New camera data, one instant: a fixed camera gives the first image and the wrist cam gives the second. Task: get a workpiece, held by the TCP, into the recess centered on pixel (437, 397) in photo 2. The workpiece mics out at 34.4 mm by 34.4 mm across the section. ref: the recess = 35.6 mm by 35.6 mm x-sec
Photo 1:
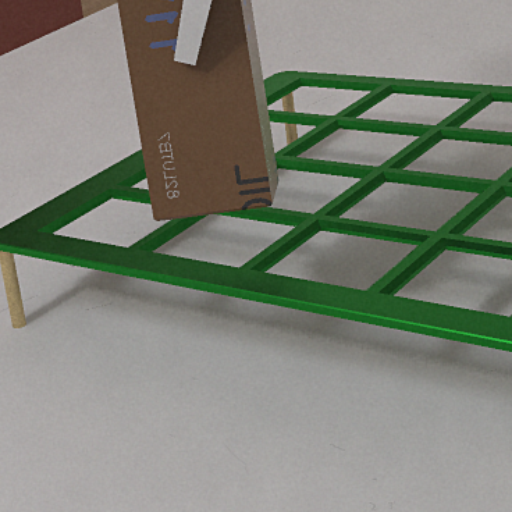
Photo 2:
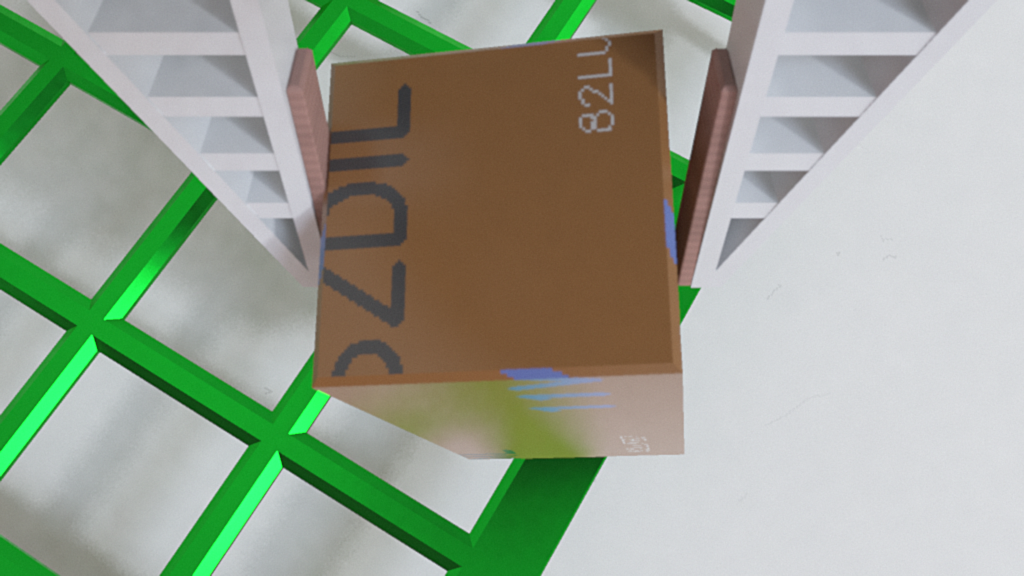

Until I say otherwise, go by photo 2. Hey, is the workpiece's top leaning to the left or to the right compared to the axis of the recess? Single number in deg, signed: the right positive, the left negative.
-10.4
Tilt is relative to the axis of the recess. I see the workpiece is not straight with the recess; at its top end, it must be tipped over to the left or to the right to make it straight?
It must be tipped to the right.
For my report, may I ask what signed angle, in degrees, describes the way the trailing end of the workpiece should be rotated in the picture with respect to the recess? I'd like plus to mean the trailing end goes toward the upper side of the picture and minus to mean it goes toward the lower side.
+2.7°
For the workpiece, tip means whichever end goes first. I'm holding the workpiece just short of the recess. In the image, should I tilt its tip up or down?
Down
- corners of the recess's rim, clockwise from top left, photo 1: (145, 247), (209, 205), (299, 219), (237, 264)
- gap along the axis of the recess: 20.4 mm
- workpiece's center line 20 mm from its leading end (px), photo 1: (208, 136)
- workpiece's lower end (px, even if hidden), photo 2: (572, 352)
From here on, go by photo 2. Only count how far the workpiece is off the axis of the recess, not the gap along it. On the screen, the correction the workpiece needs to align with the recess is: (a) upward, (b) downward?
(b) downward
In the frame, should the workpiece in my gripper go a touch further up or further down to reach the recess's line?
down
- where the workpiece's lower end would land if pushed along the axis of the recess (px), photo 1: (227, 264)
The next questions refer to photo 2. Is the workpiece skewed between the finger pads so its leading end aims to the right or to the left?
right
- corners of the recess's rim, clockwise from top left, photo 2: (409, 273), (568, 364), (469, 532), (303, 430)
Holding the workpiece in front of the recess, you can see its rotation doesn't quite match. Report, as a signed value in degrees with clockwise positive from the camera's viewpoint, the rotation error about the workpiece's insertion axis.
-30.7 degrees
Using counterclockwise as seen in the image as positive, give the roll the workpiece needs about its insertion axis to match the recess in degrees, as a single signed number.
-30.7
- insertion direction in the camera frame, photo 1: [0.14, 0.94, 0.32]
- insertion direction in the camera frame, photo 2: [0.00, 0.33, 0.94]
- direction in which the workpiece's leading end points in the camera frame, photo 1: [0.16, 0.98, 0.14]
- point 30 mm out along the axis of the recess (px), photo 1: (210, 145)
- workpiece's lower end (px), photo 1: (218, 202)
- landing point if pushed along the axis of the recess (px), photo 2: (566, 381)
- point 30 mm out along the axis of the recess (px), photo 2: (422, 354)
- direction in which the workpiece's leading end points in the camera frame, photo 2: [0.18, 0.28, 0.94]
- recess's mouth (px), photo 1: (222, 233)
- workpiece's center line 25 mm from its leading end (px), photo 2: (551, 314)
